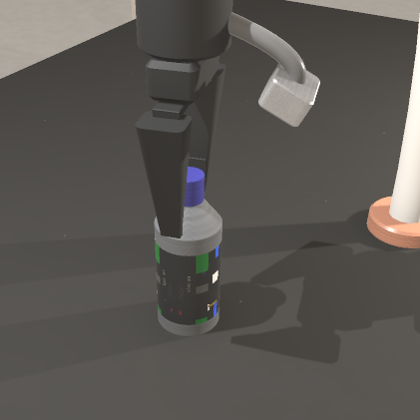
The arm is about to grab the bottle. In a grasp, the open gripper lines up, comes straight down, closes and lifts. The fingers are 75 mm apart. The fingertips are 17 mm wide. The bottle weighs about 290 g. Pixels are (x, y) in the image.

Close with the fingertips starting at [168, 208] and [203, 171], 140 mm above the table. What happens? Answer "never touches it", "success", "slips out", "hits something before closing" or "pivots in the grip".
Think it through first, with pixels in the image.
Way in: clear.
The fingers overlap it by 24 mm from their tips.
Width at the pads: 30 mm
Once gripped, the pads press on it head-on.
Weight: about 290 g
Center of mass: [188, 262], 8 mm horizontally from the middle of where it's gripped
The pads can hold that.
Answer: success
